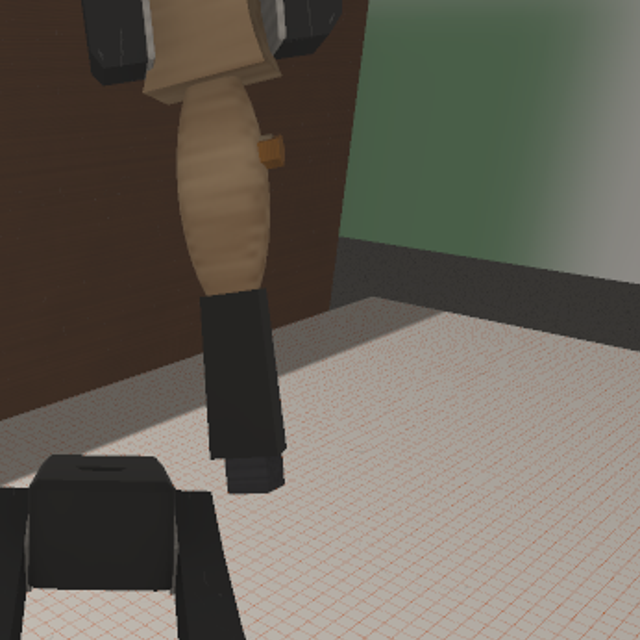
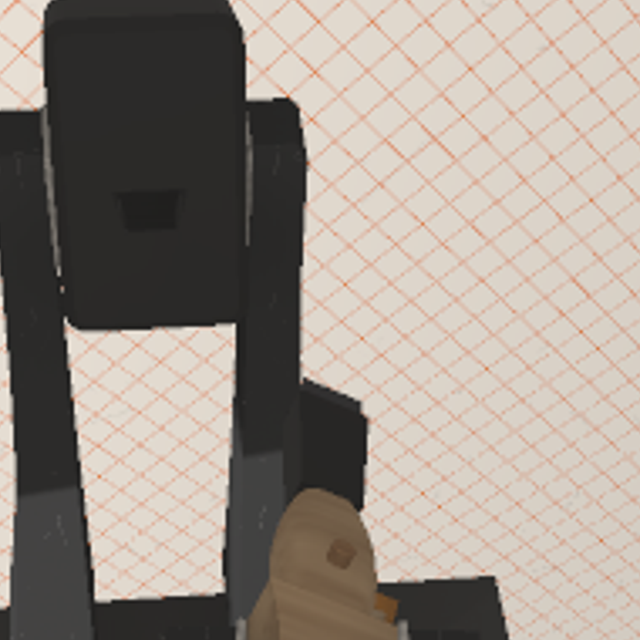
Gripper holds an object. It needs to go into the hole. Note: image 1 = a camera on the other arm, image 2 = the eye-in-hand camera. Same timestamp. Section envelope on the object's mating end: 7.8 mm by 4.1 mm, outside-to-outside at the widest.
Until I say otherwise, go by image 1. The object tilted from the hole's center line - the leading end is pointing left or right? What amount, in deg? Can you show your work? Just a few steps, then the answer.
Leading end at [252, 490]
50 mm back along its center line: [212, 83]
If it were straight, that would be at [270, 84]
The difference has a component of 59.6 px left
At about 8.39 px/mm, that's 59.6 / 8.39 = 7.1 mm
Its rear end leans asin(7.1 / 50) = 8° that way, so its leading end points right
Answer: 8° right

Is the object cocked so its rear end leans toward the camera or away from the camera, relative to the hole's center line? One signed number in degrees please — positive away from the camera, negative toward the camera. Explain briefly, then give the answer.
If it were straight, the object would be seen about 81° from end-on
It's seen about 77° from end-on
Its rear end leans 81 - 77 = 4° toward the camera, so its leading end points away from the camera
Answer: -4

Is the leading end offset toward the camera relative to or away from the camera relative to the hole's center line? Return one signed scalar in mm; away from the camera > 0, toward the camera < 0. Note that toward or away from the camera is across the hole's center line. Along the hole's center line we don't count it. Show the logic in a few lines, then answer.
Image 1: leading end at [252, 490], hole at [101, 468]
Image 2: leading end at [325, 402], hole at [150, 211]
Let g be the gap along the axis, d the offset away from image 1's camera, and s the offset to the right in image 1
s ≈ 21.8 mm
In image 1 it looks -2.5 mm out along the axis: 0.99 g + 0.13 d - 0.01 s = -2.5
In image 2 it looks 24.9 mm out along the axis: 0.29 g - 0.94 d + 0.17 s = 24.9
Solving: g = 0.6 mm, d = -22.4 mm
Answer: -22.4

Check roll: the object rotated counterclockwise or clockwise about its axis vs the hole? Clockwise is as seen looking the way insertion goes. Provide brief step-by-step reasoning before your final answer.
Across its leading end, its midline runs from [224, 491] to [280, 489]
Matched to the hole, that would run from [223, 494] to [280, 486]
So it's rolled about 24° clockwise
Answer: clockwise
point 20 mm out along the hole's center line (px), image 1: [103, 341]
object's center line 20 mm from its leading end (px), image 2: [324, 484]
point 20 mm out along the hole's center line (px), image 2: [159, 269]
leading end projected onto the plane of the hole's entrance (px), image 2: [325, 400]
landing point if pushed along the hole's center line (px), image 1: [251, 495]
